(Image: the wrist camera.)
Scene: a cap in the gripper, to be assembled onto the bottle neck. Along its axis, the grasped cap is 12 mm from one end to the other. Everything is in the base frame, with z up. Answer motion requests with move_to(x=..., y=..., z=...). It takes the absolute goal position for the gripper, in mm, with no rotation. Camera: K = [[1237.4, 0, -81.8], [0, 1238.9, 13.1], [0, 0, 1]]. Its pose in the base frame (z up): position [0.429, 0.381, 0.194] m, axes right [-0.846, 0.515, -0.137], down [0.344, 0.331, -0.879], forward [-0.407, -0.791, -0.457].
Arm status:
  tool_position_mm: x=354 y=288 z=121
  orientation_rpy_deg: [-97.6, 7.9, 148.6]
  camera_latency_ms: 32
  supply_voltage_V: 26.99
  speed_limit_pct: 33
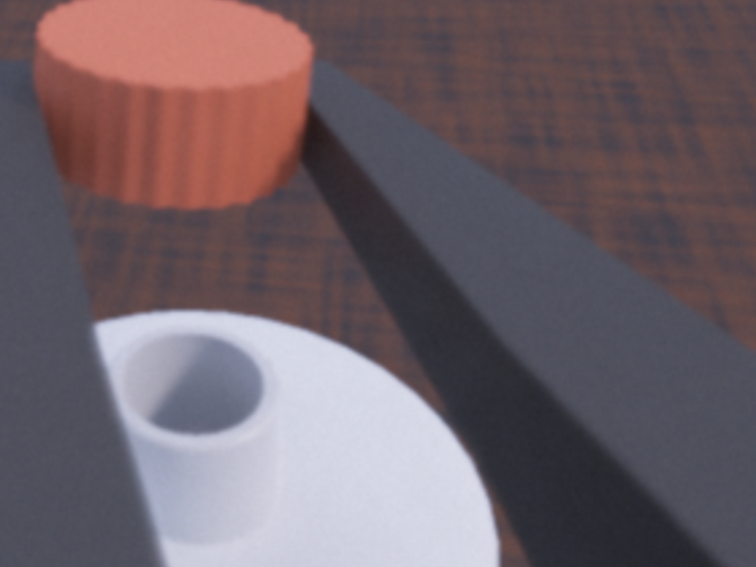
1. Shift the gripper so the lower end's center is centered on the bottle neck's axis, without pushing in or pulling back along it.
move_to(x=349, y=285, z=121)

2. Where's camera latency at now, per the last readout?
32 ms
